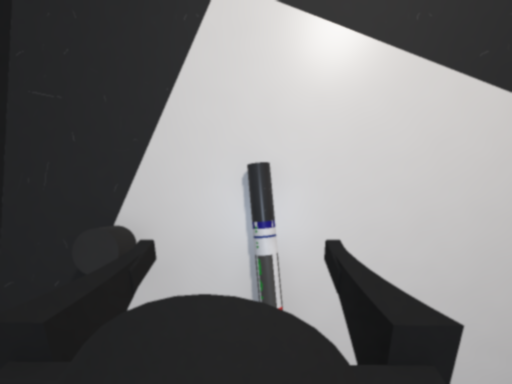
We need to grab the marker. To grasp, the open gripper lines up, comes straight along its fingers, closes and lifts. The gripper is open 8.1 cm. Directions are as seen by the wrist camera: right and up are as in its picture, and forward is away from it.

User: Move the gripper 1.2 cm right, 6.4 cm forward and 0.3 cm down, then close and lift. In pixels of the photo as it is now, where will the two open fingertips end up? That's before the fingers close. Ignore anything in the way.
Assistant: [204, 236] and [321, 236]

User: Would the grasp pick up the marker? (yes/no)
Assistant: yes

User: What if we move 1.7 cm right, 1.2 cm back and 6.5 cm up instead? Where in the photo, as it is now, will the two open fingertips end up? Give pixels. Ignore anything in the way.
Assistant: [185, 107] and [370, 105]

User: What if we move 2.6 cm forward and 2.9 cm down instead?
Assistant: [171, 291] and [313, 291]

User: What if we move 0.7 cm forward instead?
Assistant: [160, 247] and [321, 247]
